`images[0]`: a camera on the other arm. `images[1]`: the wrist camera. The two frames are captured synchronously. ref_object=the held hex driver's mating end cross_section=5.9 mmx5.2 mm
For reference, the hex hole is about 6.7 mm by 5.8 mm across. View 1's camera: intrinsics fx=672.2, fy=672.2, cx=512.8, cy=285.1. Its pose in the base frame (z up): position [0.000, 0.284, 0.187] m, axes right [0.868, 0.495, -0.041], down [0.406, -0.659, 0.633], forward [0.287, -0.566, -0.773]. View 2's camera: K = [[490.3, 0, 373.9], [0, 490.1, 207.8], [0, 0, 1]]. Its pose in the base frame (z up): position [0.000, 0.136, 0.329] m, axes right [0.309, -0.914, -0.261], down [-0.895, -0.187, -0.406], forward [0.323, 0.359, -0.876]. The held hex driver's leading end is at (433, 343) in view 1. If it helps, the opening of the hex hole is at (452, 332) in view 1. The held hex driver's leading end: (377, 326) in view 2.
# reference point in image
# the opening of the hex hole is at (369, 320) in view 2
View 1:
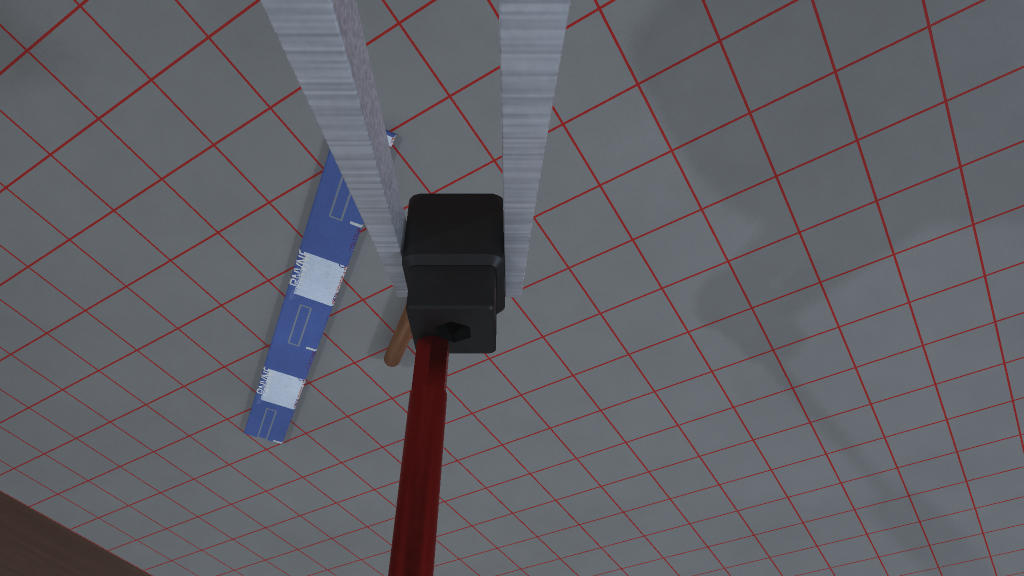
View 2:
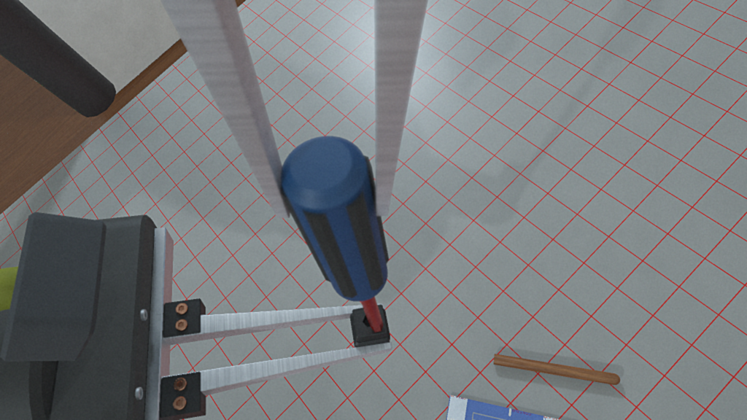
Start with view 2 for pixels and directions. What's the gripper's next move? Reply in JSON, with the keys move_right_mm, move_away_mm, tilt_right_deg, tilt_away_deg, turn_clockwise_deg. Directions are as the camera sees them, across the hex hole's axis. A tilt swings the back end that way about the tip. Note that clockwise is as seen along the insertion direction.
{"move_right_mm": -3.5, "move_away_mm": 3.0, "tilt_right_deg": 5, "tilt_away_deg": 1, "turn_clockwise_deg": -1}
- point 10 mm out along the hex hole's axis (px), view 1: (449, 386)
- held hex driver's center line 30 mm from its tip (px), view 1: (416, 518)
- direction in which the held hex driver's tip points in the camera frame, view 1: [0.00, -0.76, 0.65]
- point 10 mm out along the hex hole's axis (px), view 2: (369, 313)
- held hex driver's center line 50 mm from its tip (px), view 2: (364, 290)
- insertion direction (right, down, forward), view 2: [0.01, 0.50, 0.87]
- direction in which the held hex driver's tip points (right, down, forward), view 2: [0.10, 0.48, 0.87]
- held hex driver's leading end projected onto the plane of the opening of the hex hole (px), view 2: (377, 326)
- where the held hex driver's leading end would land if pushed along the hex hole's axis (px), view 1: (433, 341)
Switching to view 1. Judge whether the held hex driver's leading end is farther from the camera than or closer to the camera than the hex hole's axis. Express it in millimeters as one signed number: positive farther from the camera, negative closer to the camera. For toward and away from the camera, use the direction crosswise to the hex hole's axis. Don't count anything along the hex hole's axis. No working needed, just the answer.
3
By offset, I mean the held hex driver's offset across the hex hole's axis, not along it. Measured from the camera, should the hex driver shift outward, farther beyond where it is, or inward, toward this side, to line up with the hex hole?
Inward
